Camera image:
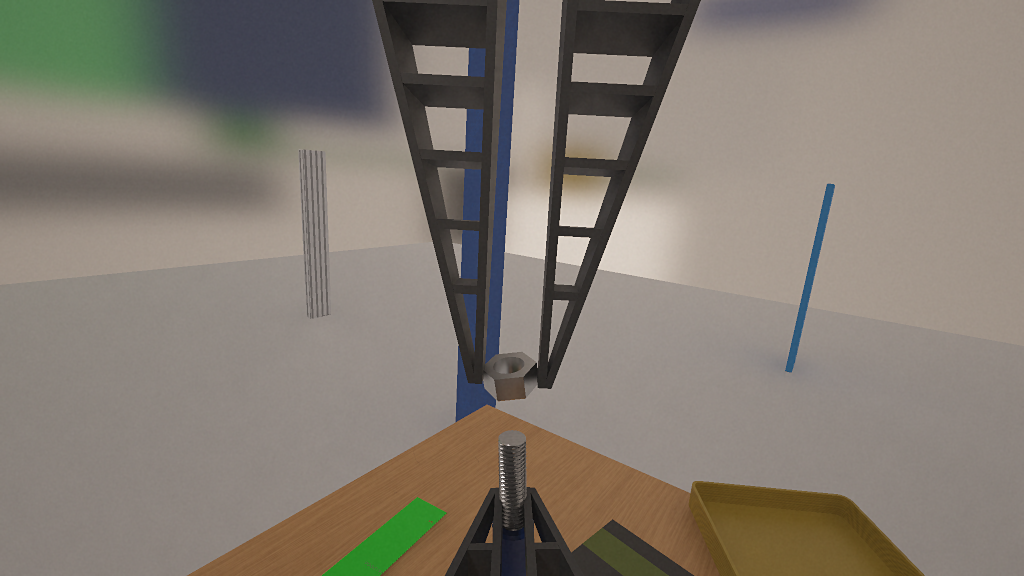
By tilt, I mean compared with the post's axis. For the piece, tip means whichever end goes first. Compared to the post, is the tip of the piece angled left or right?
Right.
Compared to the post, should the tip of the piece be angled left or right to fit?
Left.
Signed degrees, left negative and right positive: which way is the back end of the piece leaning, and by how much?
-6.2°
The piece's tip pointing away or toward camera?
away
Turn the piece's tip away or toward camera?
toward
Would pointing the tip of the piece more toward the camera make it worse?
No
